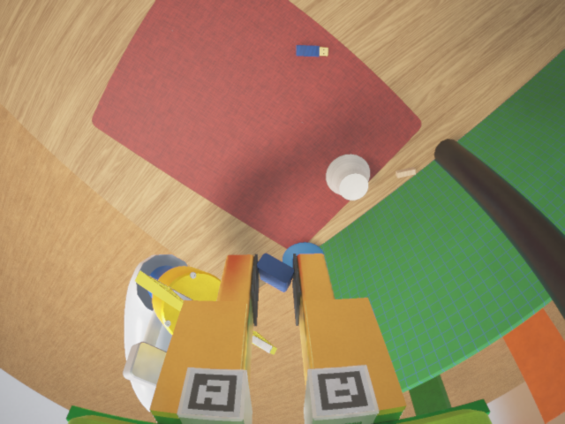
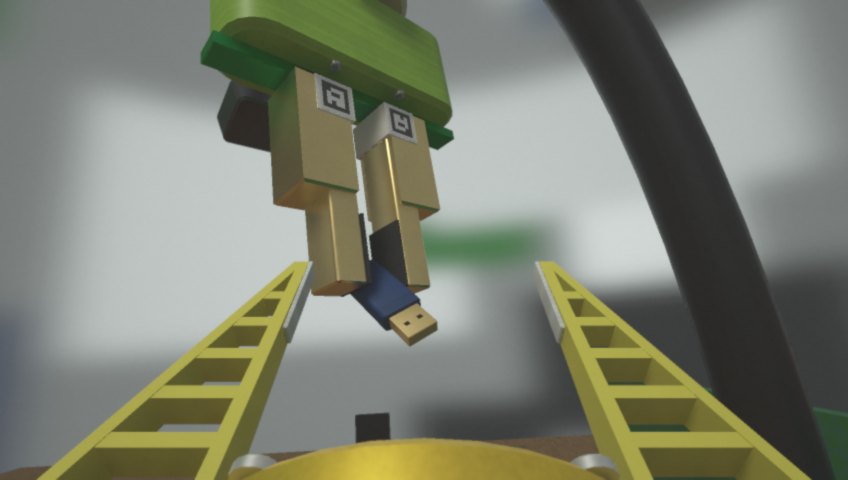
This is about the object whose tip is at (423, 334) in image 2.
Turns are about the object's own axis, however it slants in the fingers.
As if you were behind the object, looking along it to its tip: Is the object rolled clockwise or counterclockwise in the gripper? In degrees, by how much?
clockwise, 31 deg
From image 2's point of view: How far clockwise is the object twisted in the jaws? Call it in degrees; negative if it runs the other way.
-31
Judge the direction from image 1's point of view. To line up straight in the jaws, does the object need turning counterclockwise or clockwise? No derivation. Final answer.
counterclockwise
